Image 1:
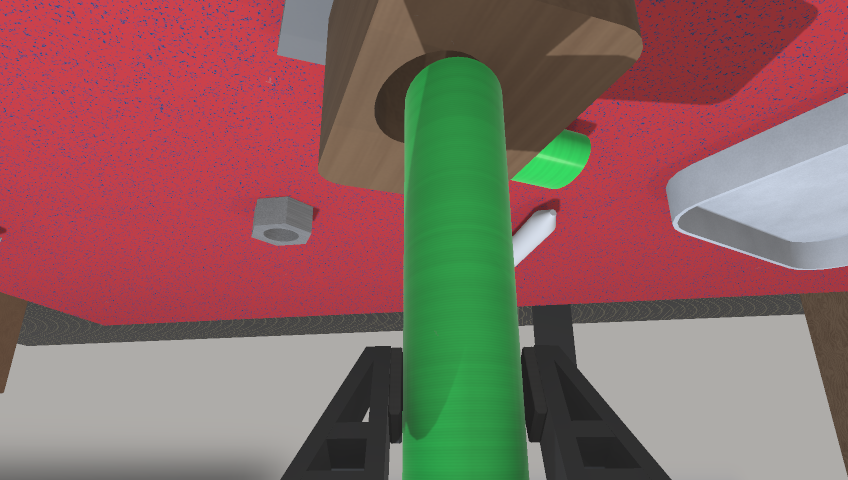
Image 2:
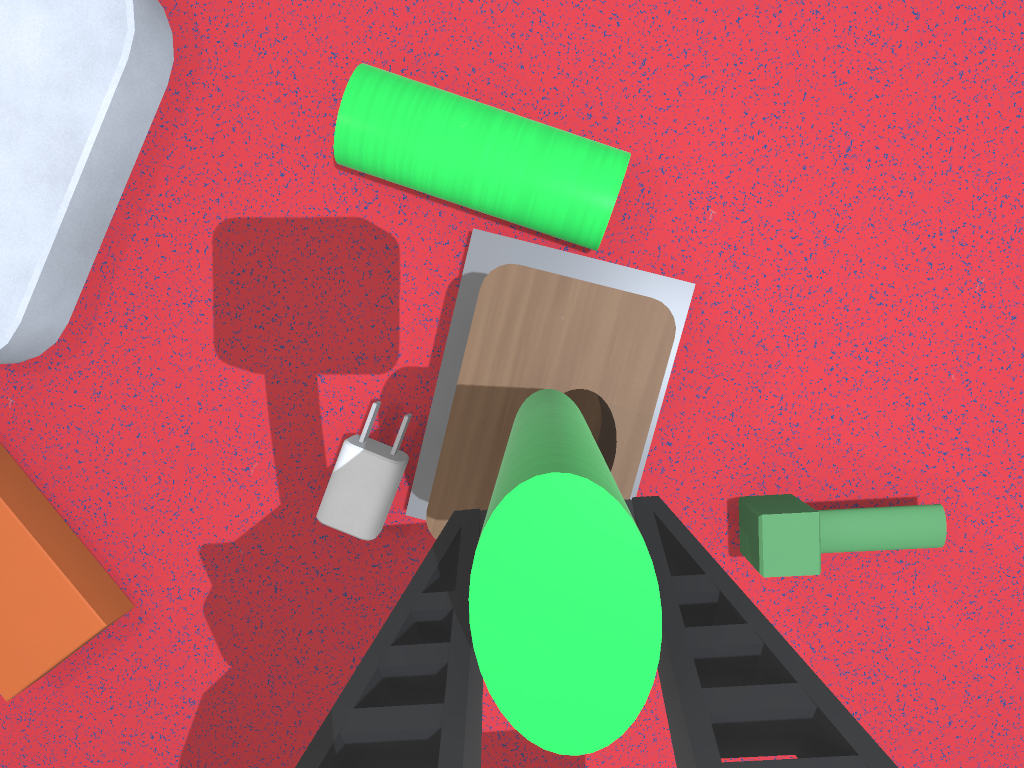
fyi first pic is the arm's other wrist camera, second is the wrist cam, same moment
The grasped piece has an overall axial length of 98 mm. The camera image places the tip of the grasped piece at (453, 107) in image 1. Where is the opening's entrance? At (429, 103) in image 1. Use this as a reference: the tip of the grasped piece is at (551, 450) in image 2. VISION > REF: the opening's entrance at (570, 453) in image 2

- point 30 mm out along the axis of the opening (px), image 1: (431, 220)
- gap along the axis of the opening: 0.1 mm
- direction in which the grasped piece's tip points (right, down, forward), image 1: [-0.01, -0.93, 0.37]
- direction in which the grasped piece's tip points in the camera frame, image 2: [0.04, -0.10, 0.99]
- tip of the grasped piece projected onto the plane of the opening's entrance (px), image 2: (551, 450)
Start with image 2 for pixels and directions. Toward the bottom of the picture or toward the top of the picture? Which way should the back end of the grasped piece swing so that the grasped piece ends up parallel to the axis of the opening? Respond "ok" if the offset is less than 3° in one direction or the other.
ok
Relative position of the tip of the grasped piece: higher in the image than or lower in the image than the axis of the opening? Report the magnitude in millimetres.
higher, 0.8 mm
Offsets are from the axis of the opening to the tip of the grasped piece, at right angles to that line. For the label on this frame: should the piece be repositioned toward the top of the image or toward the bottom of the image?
Bottom
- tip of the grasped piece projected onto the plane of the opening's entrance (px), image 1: (453, 106)
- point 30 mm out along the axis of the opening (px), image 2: (577, 479)
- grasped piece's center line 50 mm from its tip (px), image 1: (459, 313)
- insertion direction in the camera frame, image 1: [-0.01, -0.93, 0.37]
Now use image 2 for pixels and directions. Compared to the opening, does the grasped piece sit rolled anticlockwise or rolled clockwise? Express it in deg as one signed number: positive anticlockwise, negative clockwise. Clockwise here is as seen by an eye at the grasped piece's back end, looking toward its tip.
19.1
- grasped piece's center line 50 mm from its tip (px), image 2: (555, 500)
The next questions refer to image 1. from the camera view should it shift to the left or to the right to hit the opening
to the left
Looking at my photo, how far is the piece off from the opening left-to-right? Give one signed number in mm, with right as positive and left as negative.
+5.5 mm
